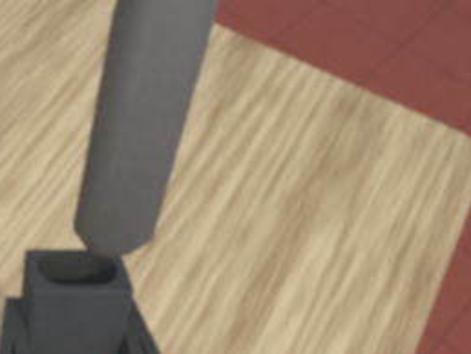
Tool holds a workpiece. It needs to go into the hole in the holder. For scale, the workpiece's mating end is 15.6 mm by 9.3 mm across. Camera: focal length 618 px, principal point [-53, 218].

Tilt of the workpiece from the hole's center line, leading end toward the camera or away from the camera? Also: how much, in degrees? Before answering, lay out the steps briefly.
If it were straight, the workpiece would be seen about 54° from end-on
It's seen about 56° from end-on
Its back end leans 56 - 54 = 2° away from the camera, so its leading end points toward the camera
Answer: 2° toward
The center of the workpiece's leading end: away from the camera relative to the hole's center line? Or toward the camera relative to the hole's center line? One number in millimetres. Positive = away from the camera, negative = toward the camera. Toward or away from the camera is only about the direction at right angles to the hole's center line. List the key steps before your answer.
Leading end at [109, 246], hole at [77, 268]
Gap along the axis ≈ 8.1 mm
Pushed straight in, it lands at [103, 278]
Its miss has a component of 5.0 px toward the camera
Scale that way ≈ 3.02 px/mm
Offset = 5.0 / 3.02 = 1.7 mm
Answer: -1.7
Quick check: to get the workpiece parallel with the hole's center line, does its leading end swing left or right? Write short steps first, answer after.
Leading end at [109, 246]
30 mm back along its center line: [142, 105]
If it were straight, that would be at [135, 106]
The difference has a component of 6.5 px right
At about 6.11 px/mm, that's 6.5 / 6.11 = 1.1 mm
Its back end leans asin(1.1 / 30) = 2° that way, so its leading end points left
Answer: Right
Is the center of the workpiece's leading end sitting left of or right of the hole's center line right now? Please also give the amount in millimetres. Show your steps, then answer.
Leading end at [109, 246], hole at [77, 268]
Gap along the axis ≈ 8.1 mm
Pushed straight in, it lands at [103, 278]
Its miss has a component of 26.8 px right
Scale that way ≈ 4.97 px/mm
Offset = 26.8 / 4.97 = 5.4 mm
Answer: 5.4 mm right
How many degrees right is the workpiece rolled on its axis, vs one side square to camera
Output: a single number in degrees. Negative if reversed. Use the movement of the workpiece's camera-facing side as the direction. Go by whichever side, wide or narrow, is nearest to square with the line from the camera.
20
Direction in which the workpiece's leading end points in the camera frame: [-0.04, 0.83, 0.56]
